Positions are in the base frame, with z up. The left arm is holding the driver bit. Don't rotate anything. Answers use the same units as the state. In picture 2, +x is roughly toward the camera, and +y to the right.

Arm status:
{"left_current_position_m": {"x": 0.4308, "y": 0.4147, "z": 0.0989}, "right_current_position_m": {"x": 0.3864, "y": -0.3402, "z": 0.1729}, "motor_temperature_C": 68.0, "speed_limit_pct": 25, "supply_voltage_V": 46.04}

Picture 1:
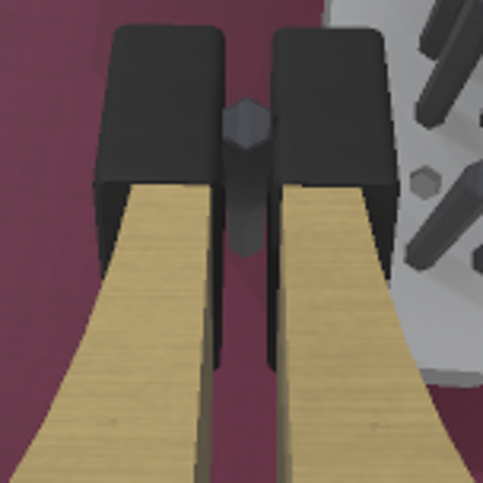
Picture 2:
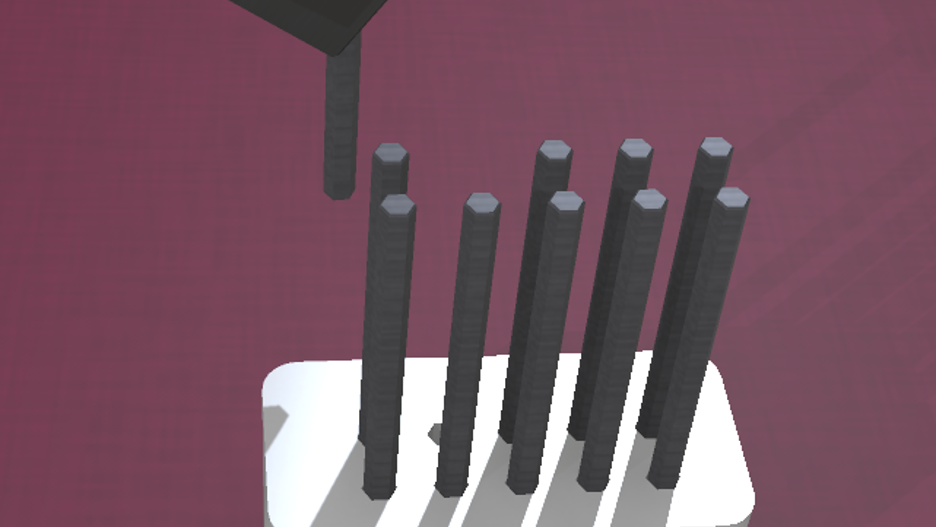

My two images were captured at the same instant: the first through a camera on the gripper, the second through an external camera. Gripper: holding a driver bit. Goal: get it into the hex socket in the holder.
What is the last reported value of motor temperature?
68.0 C

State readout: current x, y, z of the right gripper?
{"x": 0.3864, "y": -0.3402, "z": 0.1729}

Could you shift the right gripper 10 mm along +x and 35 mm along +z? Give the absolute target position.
{"x": 0.3964, "y": -0.3402, "z": 0.2079}

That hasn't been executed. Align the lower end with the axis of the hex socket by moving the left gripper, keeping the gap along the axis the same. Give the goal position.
{"x": 0.4504, "y": 0.4296, "z": 0.0989}
